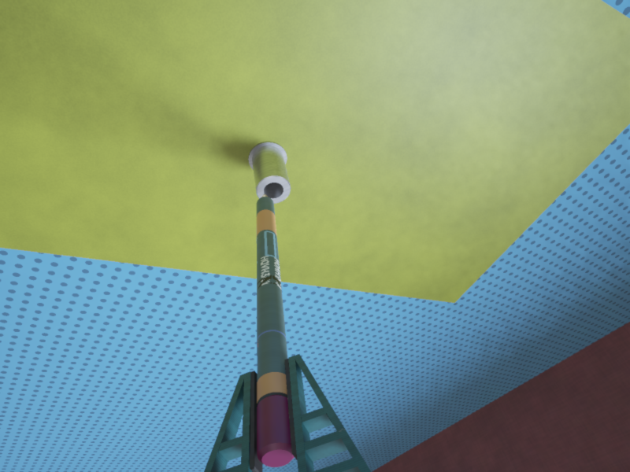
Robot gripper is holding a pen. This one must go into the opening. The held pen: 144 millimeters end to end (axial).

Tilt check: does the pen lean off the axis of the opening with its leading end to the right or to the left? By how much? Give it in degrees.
2° right
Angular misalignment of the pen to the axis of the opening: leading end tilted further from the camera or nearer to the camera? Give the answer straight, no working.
Further
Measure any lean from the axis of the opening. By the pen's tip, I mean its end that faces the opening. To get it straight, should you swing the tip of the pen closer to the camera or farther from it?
closer
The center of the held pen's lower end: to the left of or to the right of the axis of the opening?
Left
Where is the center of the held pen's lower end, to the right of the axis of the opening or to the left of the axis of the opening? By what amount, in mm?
5.1 mm left
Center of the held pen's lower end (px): [264, 194]
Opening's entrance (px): [273, 190]
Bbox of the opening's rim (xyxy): [263, 182, 283, 198]
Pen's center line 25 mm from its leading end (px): [265, 215]
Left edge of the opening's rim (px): [263, 192]
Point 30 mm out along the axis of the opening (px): [280, 227]
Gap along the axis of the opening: 2.2 mm
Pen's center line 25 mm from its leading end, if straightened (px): [269, 225]
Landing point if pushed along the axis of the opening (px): [264, 191]
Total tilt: 14°
